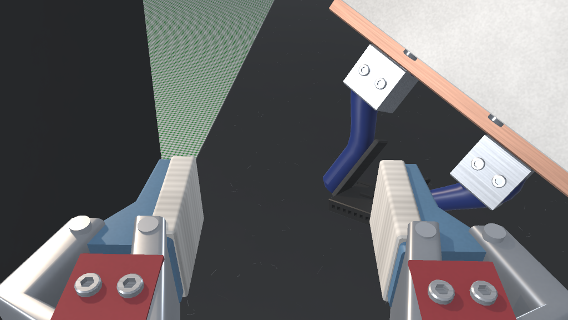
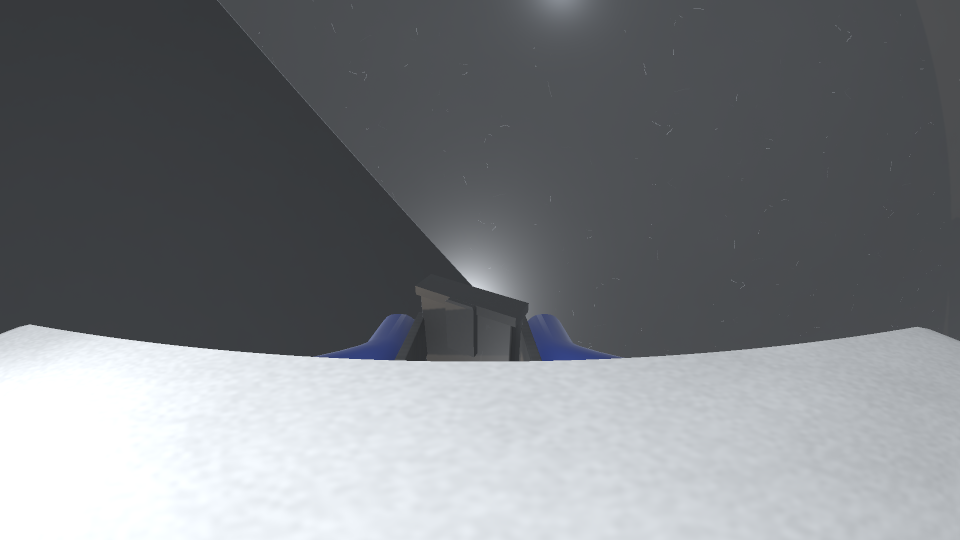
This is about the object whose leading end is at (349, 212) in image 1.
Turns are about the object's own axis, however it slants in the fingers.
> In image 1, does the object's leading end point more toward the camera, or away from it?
toward
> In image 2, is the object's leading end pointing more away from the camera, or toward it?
away
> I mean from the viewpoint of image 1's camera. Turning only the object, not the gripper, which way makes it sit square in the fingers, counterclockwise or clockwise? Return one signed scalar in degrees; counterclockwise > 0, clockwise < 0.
-30
